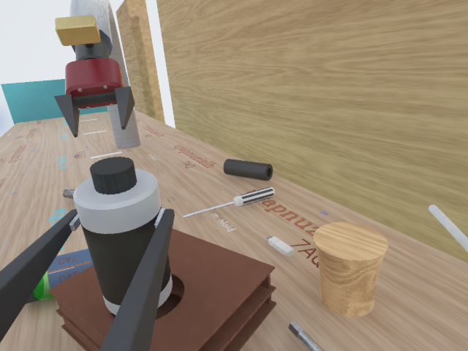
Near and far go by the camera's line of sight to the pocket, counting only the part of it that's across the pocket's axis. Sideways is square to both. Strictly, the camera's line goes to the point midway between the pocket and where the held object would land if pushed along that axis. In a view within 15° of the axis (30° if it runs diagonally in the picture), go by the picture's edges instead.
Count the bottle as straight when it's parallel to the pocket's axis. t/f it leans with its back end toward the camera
true
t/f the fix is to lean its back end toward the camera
false
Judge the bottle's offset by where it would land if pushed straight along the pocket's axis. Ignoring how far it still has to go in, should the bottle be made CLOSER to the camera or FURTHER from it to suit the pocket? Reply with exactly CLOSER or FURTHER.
FURTHER
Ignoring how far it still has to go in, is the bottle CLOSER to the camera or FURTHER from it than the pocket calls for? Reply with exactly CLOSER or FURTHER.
CLOSER
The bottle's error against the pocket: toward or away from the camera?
Toward
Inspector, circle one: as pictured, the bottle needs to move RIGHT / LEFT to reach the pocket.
Right
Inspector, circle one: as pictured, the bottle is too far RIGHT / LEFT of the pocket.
Left
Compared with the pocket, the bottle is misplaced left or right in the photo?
Left
